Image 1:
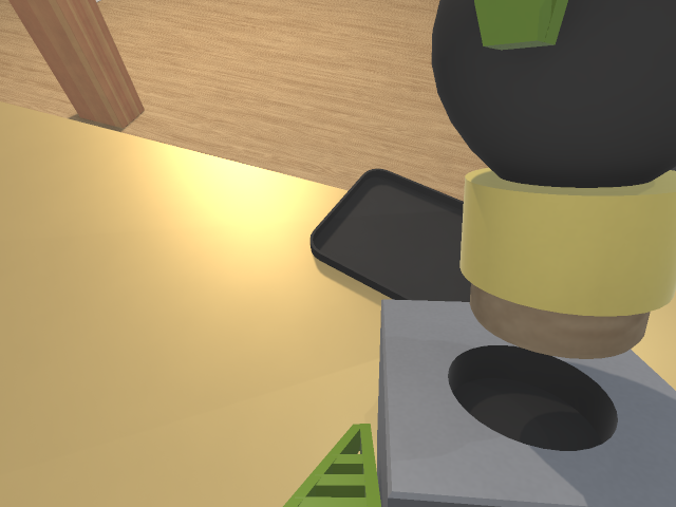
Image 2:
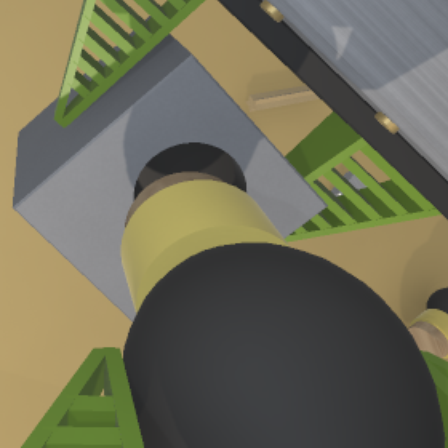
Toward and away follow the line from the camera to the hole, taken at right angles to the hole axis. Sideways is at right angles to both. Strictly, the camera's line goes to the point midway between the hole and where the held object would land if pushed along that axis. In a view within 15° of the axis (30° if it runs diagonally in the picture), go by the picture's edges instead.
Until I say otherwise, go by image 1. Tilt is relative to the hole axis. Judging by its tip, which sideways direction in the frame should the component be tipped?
Left
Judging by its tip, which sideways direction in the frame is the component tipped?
Right
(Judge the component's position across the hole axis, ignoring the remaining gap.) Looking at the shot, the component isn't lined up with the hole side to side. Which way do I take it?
Left
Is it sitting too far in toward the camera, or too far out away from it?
Too far out away from it
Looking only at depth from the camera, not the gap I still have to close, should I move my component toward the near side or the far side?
Toward the near side.
